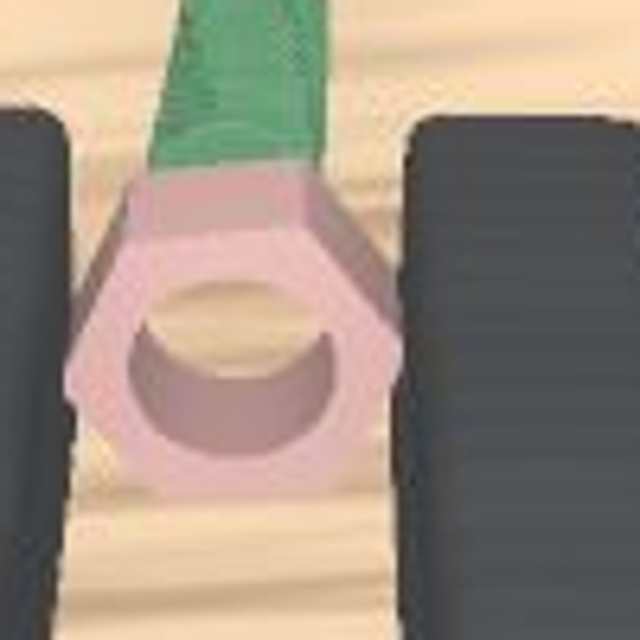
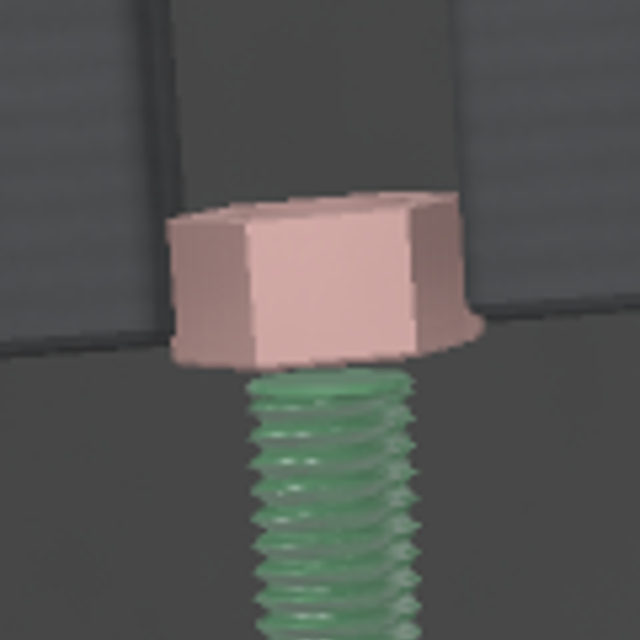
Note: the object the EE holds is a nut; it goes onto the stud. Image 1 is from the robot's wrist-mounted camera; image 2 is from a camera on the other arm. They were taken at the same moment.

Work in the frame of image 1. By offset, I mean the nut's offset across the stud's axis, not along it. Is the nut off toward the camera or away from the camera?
away from the camera

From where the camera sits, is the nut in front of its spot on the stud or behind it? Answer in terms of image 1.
behind

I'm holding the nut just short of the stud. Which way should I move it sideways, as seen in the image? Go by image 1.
Left.

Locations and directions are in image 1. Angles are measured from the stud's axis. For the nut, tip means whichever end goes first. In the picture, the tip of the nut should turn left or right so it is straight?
right

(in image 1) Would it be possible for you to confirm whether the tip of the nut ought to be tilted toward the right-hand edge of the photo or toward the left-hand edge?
It ought to be tilted toward the right-hand edge.

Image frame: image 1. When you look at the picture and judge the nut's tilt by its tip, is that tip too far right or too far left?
The tip is too far left.
